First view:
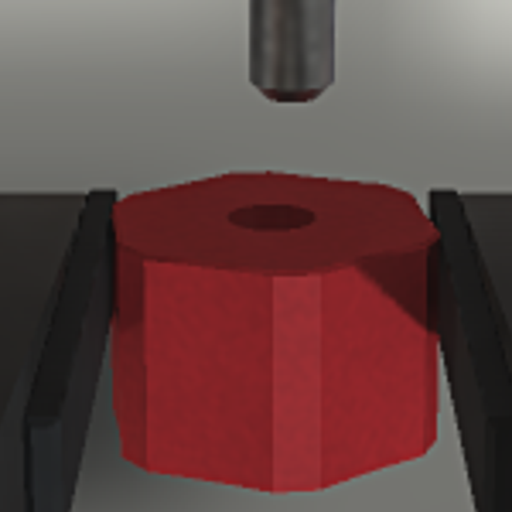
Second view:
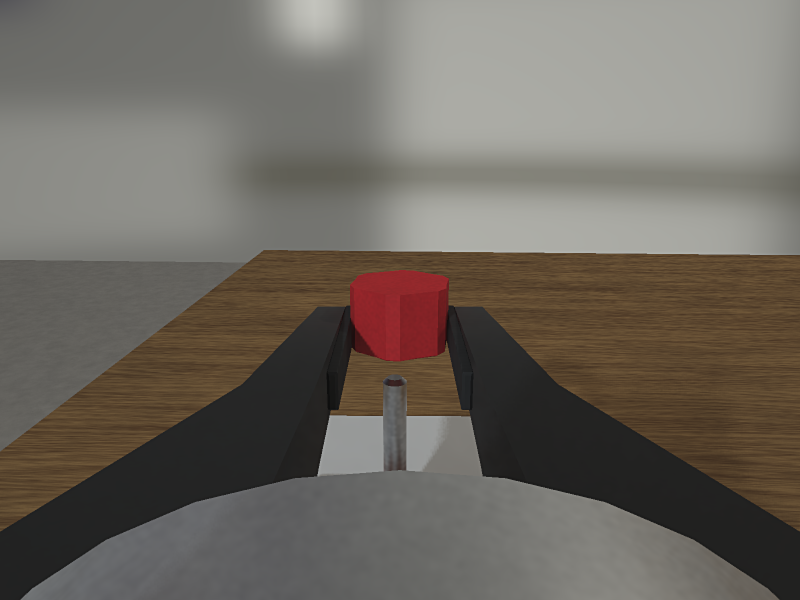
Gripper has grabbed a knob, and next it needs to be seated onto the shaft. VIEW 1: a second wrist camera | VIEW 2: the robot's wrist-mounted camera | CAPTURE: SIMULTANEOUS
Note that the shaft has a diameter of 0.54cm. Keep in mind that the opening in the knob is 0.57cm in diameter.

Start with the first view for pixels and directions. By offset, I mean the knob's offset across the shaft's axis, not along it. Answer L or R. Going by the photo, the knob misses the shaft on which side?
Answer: L
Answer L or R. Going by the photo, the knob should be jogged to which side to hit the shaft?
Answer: R
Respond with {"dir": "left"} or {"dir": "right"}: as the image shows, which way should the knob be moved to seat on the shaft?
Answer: {"dir": "right"}
